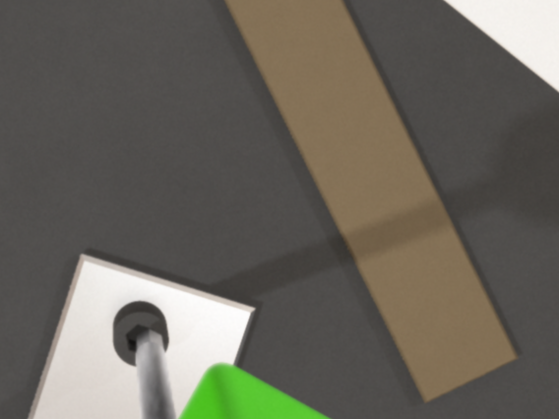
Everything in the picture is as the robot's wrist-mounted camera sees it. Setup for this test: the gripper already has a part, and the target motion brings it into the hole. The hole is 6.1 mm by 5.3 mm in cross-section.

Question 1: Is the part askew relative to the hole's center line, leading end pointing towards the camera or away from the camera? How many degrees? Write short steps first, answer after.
Leading end at (148,342)
30 mm back along its center line: (154,390)
If it were straight, that would be at (154,400)
The difference has a component of 9.8 px towards the camera
At about 5.79 px/mm, that's 9.8 / 5.79 = 1.7 mm
Its back end leans asin(1.7 / 30) = 3° that way, so its leading end points away from the camera
So: Away, 3°
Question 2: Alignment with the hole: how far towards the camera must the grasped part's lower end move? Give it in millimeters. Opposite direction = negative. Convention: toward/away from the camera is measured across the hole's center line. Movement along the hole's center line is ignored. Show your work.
Leading end at (148,342), hole at (140,339)
Gap along the axis ≈ 3.7 mm
Pushed straight in, it lands at (148,336)
Its miss has a component of 2.7 px towards the camera
Scale that way ≈ 4.99 px/mm
Offset = 2.7 / 4.99 = 0.5 mm
So: -0.5
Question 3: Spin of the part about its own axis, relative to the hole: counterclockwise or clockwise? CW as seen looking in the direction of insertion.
Clockwise
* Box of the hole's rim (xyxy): [126, 325, 155, 353]
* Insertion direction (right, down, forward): [0.00, -0.08, 1.00]
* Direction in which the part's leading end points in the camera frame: [0.00, -0.02, 1.00]
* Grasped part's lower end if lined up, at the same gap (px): (141,345)
